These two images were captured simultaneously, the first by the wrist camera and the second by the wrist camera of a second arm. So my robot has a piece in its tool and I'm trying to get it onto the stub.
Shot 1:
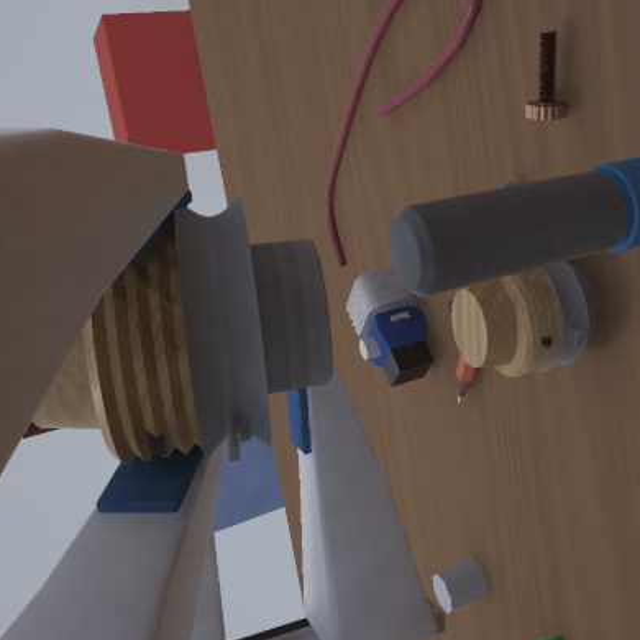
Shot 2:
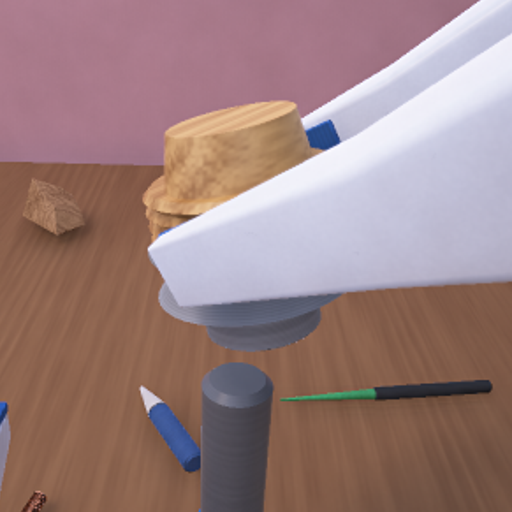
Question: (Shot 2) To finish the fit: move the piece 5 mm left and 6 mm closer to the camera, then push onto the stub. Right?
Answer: Not yet. That move goes the wrong way. Tilt the piece's tail end 11 deg right and 4 deg closer to the camera, pivoting on its leading end. Shift the piece 5 mm left and 6 mm farther from the camera. Then slide it straight on.
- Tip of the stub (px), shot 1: (403, 254)
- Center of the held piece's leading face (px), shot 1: (319, 310)
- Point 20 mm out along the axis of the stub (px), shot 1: (305, 276)
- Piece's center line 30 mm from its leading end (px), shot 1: (138, 335)
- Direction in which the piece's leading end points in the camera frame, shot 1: [0.95, -0.12, 0.28]
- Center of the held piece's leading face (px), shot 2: (263, 322)
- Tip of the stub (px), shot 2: (237, 378)
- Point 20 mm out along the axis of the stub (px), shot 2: (240, 309)
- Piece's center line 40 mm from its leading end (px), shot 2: (235, 147)
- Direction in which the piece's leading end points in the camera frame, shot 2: [0.18, 0.88, 0.44]
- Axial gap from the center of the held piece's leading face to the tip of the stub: 20 mm
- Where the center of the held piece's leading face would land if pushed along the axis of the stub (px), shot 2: (258, 393)
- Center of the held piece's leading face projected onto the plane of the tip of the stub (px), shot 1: (419, 286)
